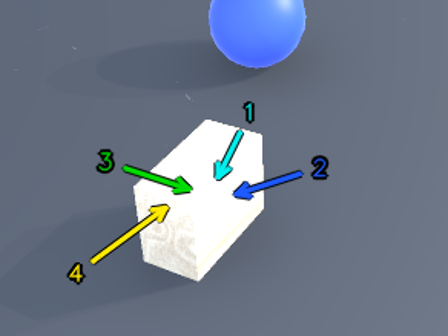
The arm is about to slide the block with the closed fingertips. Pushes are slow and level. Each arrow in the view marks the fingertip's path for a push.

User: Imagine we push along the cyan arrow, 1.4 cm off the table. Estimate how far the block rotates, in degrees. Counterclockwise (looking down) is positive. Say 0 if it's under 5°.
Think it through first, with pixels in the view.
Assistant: The push goes from (240, 132) to (218, 177).
In the view, it goes mostly down.
The center of mass is at (202, 198). Projected to the push's height, it's at (203, 206).
The push's line passes through the center of mass.
Pushing down, through the center of mass, slides it with almost no turn.
Answer: 0
